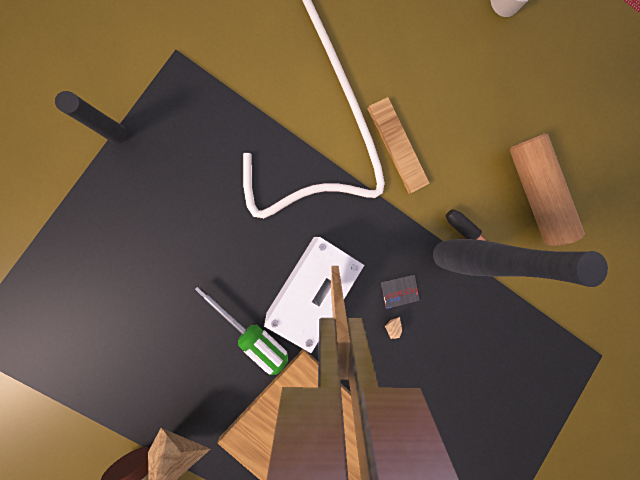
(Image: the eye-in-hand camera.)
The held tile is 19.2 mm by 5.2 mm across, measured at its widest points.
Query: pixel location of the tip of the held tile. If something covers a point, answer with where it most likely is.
(334, 278)
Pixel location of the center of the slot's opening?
(322, 292)
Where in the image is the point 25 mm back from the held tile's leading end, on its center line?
(336, 295)
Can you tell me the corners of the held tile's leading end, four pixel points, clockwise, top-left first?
(331, 265), (338, 265), (338, 290), (330, 290)
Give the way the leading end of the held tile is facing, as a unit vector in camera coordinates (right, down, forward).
[0.01, -0.29, 0.96]
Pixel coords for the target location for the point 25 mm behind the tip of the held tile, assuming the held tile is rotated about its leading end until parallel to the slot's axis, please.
(342, 283)
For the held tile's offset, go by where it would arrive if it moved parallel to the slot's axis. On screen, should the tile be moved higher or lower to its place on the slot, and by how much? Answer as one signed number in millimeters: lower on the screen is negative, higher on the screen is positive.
-11.6 mm
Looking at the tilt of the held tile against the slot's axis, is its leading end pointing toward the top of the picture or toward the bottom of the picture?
Up
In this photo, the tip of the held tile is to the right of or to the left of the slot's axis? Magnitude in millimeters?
6.9 mm right
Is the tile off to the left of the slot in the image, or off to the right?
It's off to the right.
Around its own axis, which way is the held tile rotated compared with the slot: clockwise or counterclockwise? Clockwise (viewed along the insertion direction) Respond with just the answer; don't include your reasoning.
Counterclockwise
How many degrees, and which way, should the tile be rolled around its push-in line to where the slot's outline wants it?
33° clockwise.
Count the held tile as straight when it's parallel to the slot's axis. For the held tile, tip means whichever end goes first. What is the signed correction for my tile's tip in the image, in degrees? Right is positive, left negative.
-8°
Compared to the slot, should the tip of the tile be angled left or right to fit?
Left.
